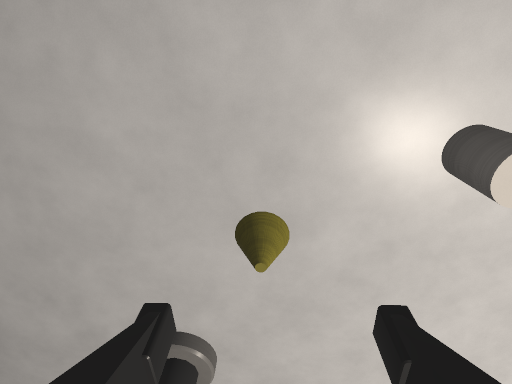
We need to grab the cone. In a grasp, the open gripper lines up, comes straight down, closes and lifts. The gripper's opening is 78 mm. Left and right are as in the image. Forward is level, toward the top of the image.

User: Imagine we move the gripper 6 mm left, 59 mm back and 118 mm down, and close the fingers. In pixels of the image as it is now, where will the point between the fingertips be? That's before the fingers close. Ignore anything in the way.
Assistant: [262, 253]

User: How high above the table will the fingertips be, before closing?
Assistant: 31 mm

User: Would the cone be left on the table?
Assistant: No

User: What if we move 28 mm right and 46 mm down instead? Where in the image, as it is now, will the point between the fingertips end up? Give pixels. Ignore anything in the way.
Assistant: [323, 249]

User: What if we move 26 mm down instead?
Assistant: [271, 272]

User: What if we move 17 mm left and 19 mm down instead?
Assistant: [235, 282]

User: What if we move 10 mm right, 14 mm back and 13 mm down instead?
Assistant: [293, 316]
